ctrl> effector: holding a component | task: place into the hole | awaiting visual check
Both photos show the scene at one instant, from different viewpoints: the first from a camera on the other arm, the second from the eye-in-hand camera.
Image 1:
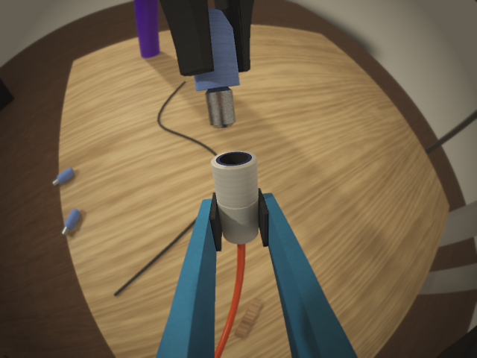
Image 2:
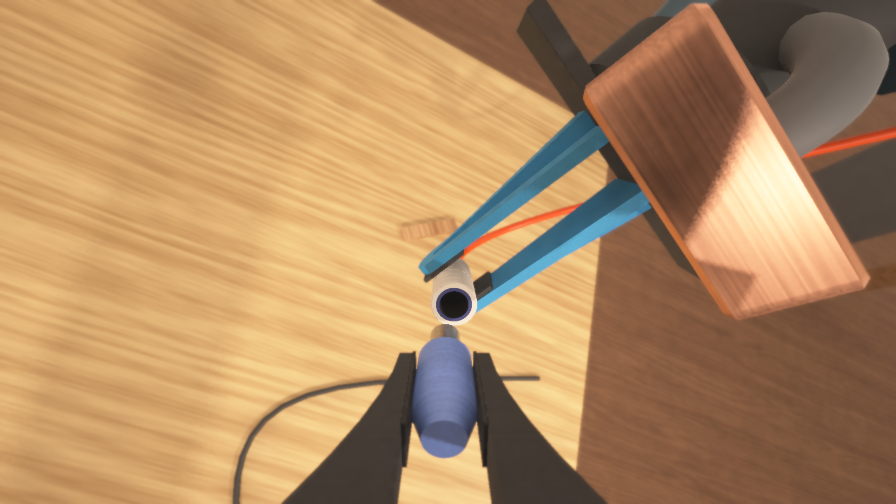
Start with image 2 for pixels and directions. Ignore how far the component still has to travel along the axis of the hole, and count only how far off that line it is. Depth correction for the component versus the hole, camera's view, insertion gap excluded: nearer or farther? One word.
nearer

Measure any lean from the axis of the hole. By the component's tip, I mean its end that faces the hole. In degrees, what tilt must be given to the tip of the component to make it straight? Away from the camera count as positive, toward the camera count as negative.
+2.5°

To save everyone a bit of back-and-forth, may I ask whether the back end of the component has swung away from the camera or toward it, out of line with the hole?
Away

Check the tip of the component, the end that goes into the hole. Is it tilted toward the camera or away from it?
Toward the camera

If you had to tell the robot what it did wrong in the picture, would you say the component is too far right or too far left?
I'd say it's too far left.
